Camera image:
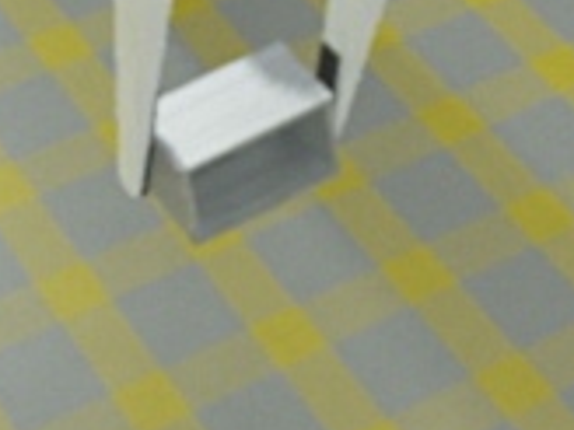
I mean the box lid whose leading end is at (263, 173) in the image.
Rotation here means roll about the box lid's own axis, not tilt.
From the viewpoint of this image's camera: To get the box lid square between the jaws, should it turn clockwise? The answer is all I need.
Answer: Yes

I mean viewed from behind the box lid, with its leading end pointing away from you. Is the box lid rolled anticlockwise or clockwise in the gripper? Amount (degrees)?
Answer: 17 deg clockwise

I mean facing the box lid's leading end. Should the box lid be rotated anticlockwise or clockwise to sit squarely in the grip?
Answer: Clockwise

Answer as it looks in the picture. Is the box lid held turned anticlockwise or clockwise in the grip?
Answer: Anticlockwise
